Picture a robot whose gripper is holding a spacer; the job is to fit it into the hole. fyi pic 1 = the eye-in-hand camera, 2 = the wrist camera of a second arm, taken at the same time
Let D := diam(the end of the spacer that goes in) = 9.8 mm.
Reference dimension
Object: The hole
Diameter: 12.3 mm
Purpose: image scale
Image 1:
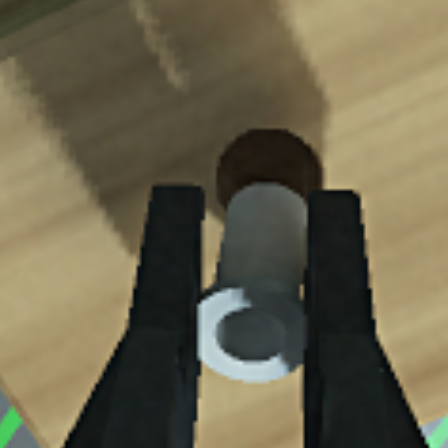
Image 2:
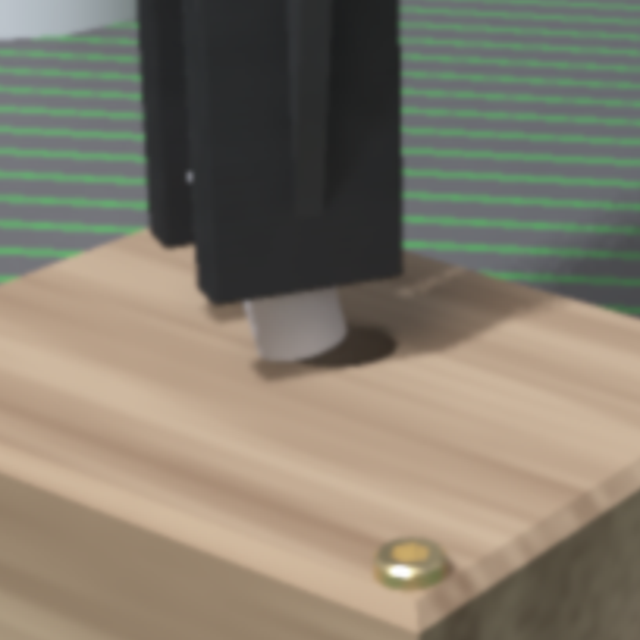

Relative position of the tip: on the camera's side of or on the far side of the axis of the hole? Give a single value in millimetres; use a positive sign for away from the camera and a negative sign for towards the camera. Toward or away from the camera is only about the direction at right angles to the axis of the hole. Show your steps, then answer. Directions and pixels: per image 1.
Image 1: tip at (268, 217), hole at (268, 178)
Image 2: tip at (302, 340), hole at (340, 343)
Let g be the gap along the axis, d the offset away from image 1's camera, and s the offset to the right in image 1
s ≈ 0.0 mm
In image 1 it looks 4.6 mm out along the axis: 0.39 g + 0.92 d = 4.6
In image 2 it looks 0.5 mm out along the axis: 0.91 g - 0.14 d - 0.38 s = 0.5
Solving: g = 1.2 mm, d = 4.5 mm
Answer: 4.5

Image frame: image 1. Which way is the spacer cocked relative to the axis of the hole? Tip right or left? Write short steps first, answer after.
Tip at (268, 217)
20 mm back along its center line: (252, 327)
If it were straight, that would be at (267, 296)
The difference has a component of 15.2 px left
At about 9.38 px/mm, that's 15.2 / 9.38 = 1.6 mm
Its tail end leans asin(1.6 / 20) = 5° that way, so its tip points right
Answer: Right

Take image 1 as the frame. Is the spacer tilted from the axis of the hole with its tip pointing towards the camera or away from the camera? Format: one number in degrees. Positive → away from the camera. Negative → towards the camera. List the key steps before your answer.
Tip at (268, 217)
20 mm back along its center line: (252, 327)
If it were straight, that would be at (267, 296)
The difference has a component of 33.0 px away from the camera
At about 8.24 px/mm, that's 33.0 / 8.24 = 4.0 mm
Its tail end leans asin(4.0 / 20) = 12° that way, so its tip points towards the camera
Answer: -12
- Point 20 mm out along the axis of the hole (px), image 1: (268, 253)
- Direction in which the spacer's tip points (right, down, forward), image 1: [0.03, -0.64, 0.77]
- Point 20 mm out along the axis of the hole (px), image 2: (336, 175)
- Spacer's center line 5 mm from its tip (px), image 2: (290, 299)
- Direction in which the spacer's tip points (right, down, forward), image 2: [0.15, 0.90, 0.41]
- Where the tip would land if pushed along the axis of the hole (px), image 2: (302, 350)
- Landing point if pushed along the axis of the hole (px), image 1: (268, 213)
